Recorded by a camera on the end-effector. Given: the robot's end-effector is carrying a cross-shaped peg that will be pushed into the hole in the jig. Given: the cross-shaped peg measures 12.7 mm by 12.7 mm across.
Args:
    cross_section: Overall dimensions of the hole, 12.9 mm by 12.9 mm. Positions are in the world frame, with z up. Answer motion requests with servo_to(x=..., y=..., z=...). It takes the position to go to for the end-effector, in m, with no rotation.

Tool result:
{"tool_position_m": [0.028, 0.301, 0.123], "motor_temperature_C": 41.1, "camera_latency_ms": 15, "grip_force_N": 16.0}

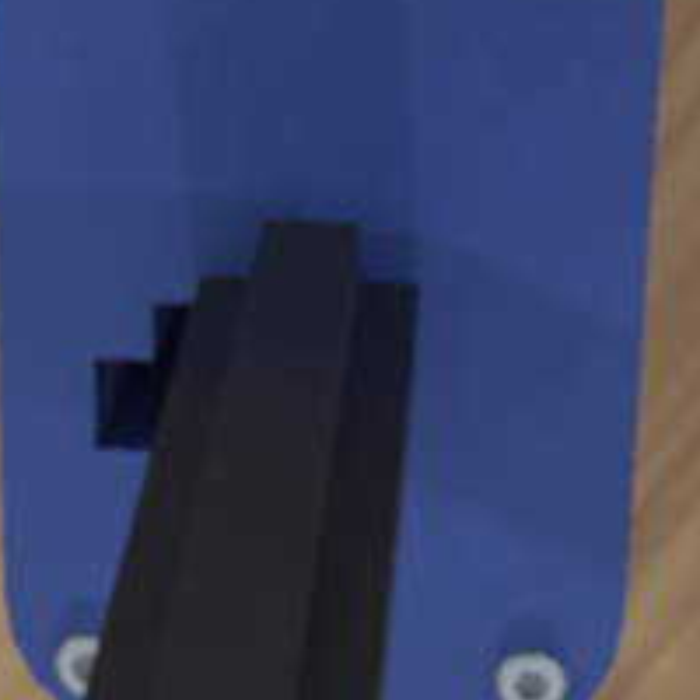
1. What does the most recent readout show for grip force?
16.0 N
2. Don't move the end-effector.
servo_to(x=0.028, y=0.301, z=0.123)
